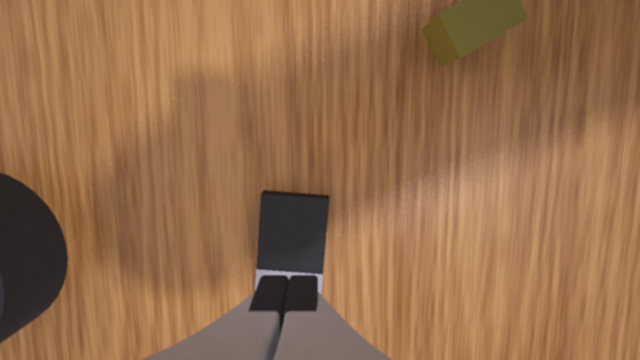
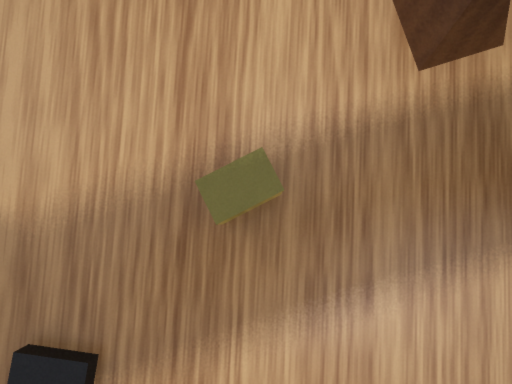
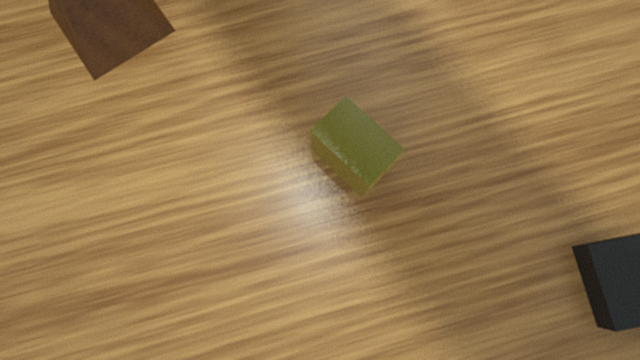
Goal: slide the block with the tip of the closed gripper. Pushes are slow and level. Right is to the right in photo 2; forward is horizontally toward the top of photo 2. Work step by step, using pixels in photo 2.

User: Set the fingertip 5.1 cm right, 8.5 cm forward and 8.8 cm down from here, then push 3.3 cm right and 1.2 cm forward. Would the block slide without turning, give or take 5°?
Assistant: Center of mass: (240, 188)
Path: (156, 218) to (220, 194)
Looking along the push, its line passes 0.1 cm left of the center of mass.
That leaves almost no lever to turn it.
Answer: Yes.
